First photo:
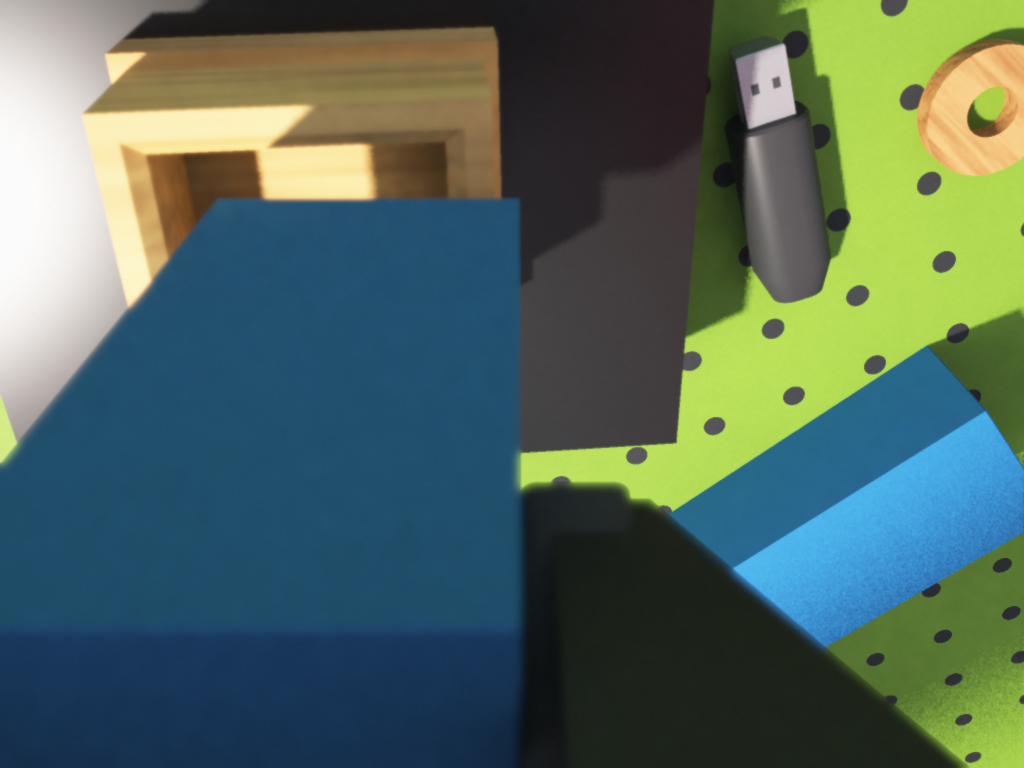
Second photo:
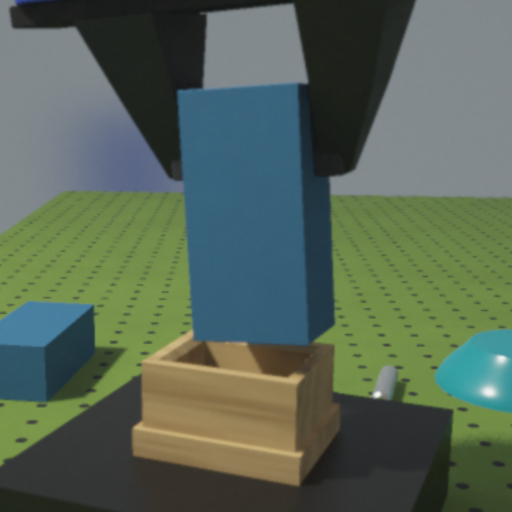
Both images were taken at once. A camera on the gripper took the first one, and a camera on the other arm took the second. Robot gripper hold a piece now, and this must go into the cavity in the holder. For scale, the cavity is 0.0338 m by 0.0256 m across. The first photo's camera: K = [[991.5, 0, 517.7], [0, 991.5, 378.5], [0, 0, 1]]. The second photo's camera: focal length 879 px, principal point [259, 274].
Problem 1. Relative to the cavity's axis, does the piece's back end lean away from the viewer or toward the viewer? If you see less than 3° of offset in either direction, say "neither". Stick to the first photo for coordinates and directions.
neither
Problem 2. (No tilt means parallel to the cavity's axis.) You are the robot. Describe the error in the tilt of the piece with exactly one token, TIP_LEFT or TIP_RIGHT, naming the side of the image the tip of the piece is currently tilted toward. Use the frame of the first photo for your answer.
TIP_RIGHT
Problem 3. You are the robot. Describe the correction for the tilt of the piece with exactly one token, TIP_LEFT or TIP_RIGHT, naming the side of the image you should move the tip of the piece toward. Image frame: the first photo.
TIP_LEFT
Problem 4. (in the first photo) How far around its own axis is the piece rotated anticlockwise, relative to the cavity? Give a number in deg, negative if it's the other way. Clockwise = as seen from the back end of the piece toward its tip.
-1
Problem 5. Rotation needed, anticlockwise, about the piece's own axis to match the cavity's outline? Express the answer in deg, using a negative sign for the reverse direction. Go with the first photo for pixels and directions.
1
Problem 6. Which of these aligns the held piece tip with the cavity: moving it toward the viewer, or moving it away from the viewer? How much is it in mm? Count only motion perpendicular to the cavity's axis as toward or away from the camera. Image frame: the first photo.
toward, 0.5 mm
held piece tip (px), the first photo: [376, 300]
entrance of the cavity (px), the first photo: [310, 258]
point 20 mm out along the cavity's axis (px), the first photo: [292, 340]
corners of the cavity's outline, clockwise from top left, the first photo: [141, 159], [447, 147], [457, 344], [184, 359]
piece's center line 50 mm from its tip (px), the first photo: [287, 597]
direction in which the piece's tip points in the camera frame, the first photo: [0.00, -0.48, 0.88]
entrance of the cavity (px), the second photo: [241, 352]
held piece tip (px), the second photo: [265, 333]
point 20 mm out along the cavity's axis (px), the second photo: [242, 284]
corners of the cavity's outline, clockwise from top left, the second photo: [167, 358], [205, 333], [312, 347], [284, 374]
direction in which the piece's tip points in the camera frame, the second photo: [0.05, 0.99, 0.16]
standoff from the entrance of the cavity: 7.4 mm
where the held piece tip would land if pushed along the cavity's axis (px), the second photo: [265, 358]
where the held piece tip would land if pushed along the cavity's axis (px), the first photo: [378, 273]
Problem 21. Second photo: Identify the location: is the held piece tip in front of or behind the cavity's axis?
in front
